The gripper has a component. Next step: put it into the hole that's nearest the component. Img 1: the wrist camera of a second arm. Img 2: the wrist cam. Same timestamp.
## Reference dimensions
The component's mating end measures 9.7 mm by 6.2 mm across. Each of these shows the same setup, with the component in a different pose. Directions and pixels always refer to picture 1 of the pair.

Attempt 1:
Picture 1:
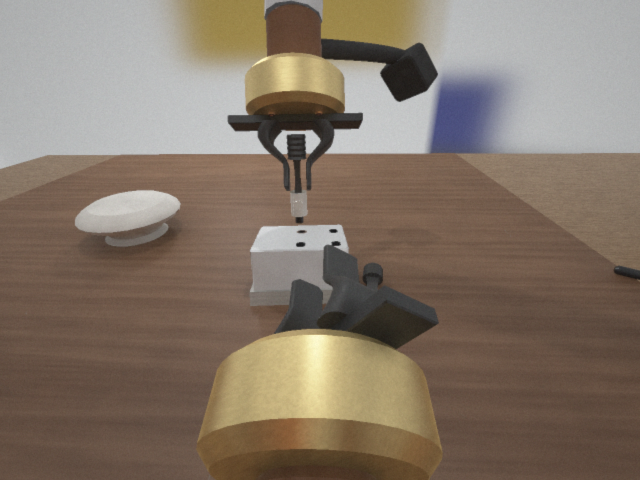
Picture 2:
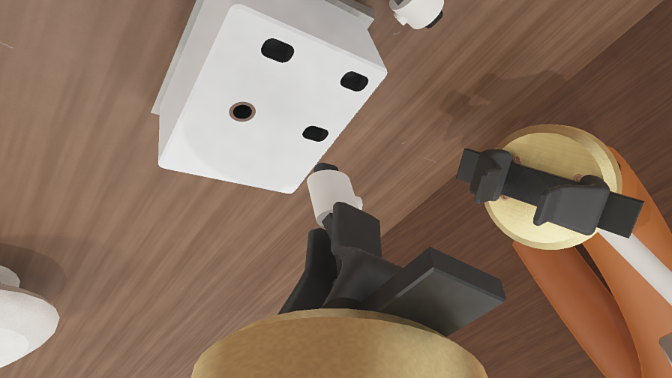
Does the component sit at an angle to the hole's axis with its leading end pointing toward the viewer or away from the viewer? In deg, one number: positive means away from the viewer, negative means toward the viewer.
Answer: 0
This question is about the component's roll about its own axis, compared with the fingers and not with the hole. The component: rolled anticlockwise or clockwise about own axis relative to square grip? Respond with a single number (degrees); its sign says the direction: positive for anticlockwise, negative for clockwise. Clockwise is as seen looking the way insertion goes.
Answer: 0
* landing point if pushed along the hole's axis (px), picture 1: [300, 244]
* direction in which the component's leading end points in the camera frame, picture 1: [0.02, 0.94, 0.35]

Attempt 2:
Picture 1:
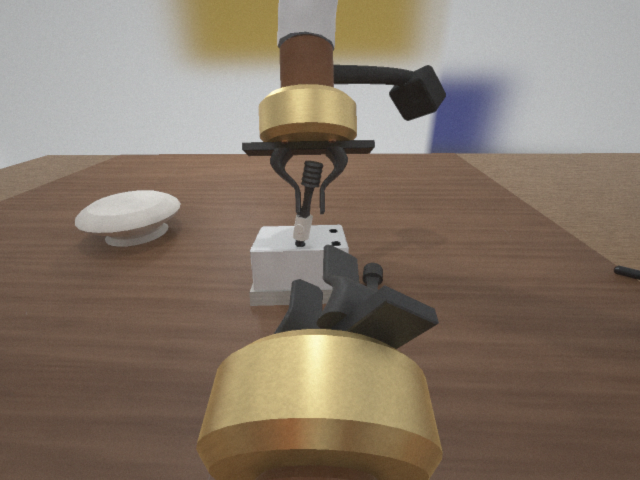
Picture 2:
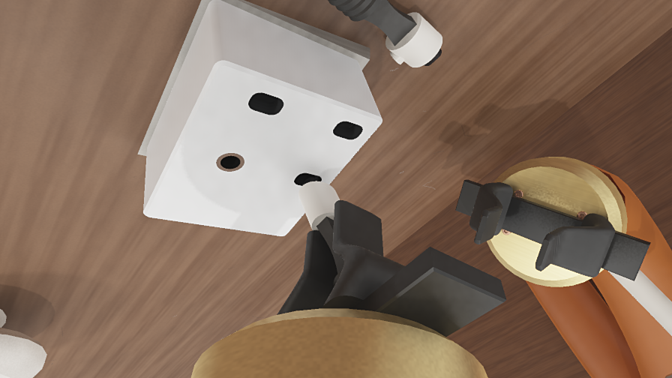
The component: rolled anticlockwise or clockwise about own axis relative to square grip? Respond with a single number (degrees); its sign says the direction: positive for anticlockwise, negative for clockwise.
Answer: -16
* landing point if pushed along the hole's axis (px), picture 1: [299, 245]
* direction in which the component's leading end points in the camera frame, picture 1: [-0.19, 0.92, 0.33]

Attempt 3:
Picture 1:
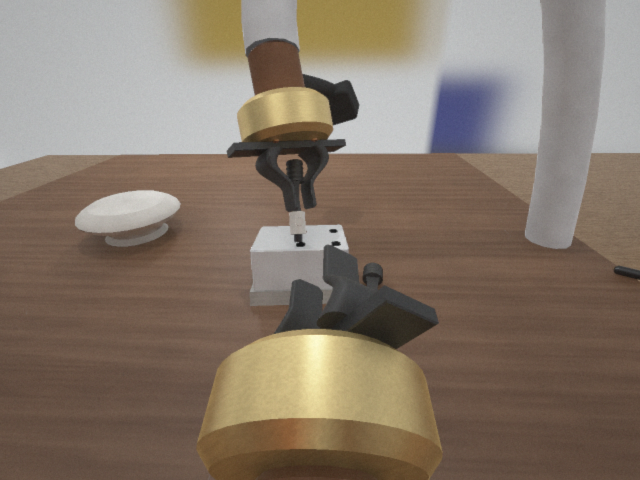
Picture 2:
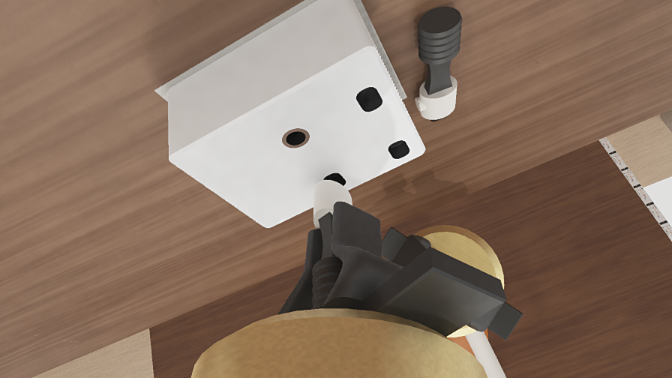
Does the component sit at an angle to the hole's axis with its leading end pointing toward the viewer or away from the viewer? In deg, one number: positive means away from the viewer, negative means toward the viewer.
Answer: -22
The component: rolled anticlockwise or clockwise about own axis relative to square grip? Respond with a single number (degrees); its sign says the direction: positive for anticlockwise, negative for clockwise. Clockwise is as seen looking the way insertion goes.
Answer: -18
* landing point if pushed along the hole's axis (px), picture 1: [298, 244]
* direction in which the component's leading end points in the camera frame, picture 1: [0.05, 1.00, -0.02]

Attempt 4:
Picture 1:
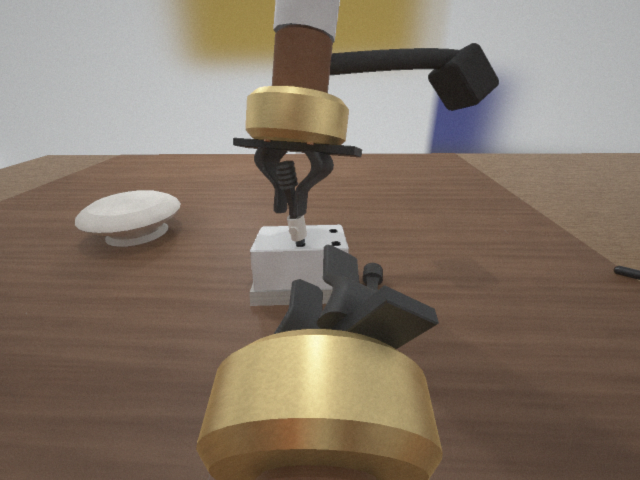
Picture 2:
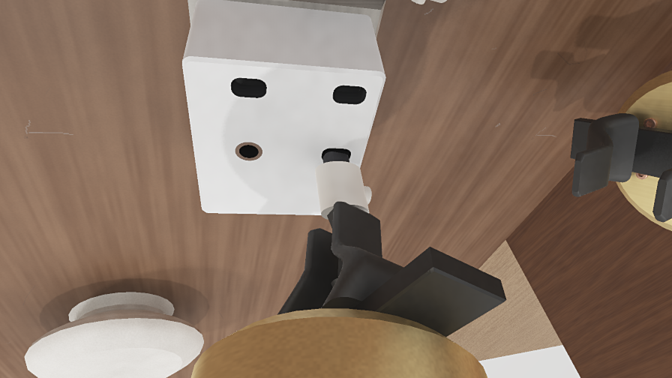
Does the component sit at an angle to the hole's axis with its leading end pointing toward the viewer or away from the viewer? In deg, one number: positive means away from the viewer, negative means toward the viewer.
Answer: 5
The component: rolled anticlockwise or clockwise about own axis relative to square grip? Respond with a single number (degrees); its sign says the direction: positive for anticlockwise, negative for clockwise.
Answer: 9
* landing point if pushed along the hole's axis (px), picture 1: [300, 244]
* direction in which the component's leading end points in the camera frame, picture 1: [0.15, 0.89, 0.42]

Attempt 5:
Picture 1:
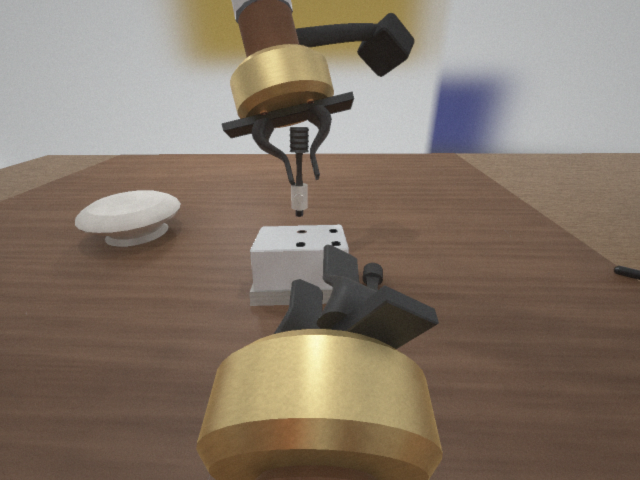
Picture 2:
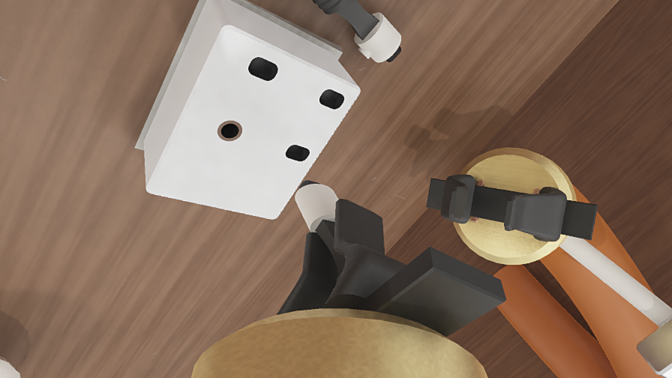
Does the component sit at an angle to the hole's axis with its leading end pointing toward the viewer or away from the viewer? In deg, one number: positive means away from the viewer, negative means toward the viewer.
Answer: 1
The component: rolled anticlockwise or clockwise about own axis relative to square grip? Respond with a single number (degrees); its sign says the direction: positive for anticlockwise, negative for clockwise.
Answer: -4
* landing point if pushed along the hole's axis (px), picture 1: [300, 243]
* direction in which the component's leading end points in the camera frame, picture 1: [-0.02, 0.93, 0.36]
